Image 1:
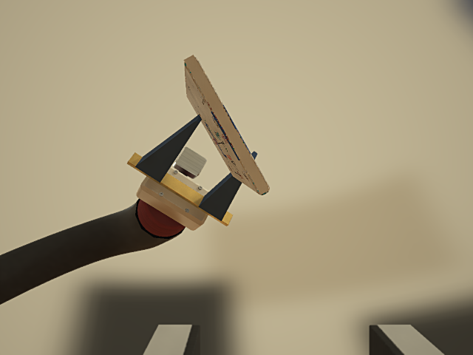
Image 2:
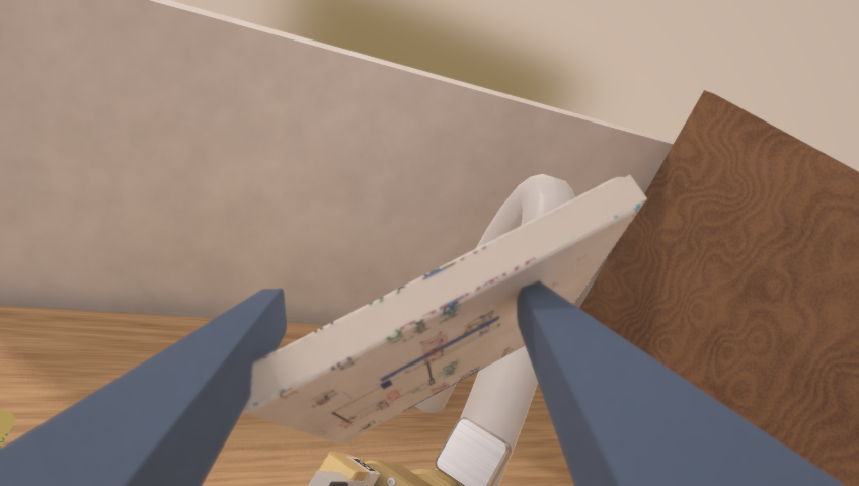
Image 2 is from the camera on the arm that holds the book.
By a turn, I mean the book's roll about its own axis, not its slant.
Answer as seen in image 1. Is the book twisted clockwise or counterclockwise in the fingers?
Clockwise
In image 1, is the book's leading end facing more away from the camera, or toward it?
Toward
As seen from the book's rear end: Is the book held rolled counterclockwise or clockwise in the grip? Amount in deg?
26° counterclockwise
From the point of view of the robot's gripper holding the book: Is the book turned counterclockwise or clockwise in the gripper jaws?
Counterclockwise
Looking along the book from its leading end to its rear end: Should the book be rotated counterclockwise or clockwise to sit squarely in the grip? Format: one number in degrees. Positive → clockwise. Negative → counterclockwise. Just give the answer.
-26
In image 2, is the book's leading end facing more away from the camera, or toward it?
Away
